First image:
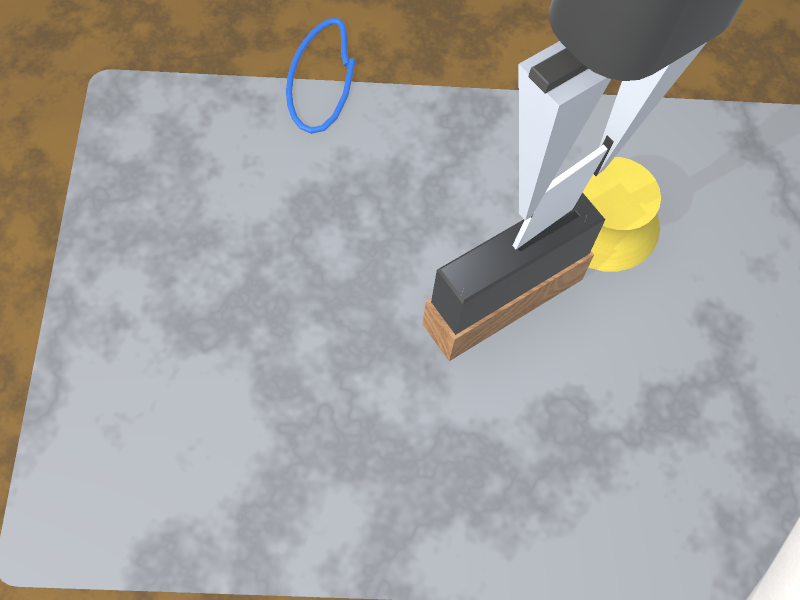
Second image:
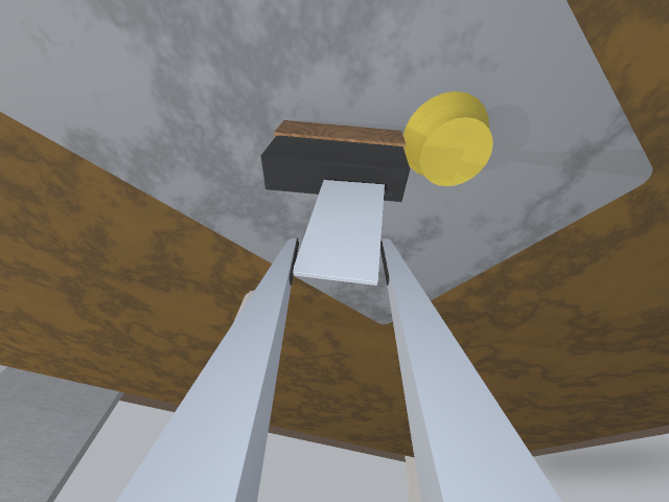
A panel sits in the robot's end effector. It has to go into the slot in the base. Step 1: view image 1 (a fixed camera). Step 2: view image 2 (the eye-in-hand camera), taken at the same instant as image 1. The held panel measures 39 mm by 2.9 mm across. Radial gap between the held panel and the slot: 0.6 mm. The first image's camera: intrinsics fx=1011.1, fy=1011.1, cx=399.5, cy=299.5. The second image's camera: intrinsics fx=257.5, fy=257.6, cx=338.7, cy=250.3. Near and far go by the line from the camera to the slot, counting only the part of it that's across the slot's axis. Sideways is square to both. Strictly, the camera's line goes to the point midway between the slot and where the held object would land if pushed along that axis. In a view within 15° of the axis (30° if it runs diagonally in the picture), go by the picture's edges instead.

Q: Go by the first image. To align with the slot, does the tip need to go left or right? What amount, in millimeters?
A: 3 mm right

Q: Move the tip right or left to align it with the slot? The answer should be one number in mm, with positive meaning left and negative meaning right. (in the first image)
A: -3

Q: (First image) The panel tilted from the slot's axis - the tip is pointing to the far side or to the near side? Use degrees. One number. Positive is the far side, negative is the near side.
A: +8

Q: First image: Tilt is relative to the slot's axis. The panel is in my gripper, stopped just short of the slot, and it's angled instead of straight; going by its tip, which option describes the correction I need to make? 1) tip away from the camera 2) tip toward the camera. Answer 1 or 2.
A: 2

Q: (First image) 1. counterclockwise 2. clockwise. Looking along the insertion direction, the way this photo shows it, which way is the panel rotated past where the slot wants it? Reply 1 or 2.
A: 1

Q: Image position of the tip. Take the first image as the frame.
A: (542, 227)

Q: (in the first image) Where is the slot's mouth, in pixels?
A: (548, 230)

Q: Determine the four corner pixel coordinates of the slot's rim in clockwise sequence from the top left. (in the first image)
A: (515, 245), (575, 210), (579, 216), (520, 251)

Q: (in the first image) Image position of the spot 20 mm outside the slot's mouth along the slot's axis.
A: (555, 211)

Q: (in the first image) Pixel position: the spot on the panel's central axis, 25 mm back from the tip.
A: (552, 209)

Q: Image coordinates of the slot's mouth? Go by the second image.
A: (357, 184)

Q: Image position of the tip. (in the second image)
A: (353, 183)

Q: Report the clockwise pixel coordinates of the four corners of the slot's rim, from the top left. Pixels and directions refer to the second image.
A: (327, 179), (389, 184), (387, 190), (327, 184)

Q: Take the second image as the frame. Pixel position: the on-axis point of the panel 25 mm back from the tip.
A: (348, 208)

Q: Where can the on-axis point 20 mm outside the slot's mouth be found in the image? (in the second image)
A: (357, 200)

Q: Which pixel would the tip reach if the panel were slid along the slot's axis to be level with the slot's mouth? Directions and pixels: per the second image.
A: (353, 181)

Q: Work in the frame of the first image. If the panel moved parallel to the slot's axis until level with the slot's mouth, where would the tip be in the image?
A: (541, 230)
